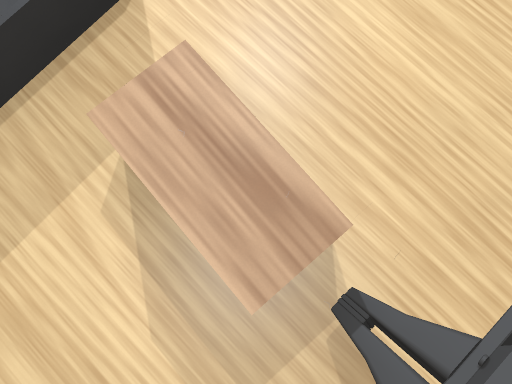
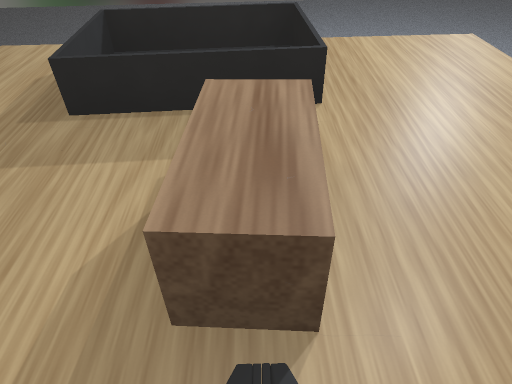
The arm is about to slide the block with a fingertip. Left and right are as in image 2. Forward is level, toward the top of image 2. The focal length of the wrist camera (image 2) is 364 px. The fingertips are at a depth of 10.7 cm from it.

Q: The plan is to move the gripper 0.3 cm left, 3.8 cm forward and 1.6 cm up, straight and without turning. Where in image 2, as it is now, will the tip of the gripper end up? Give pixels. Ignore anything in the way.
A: [252, 248]

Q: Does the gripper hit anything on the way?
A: Yes

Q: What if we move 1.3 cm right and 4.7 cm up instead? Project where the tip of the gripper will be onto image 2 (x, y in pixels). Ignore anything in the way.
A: [323, 287]
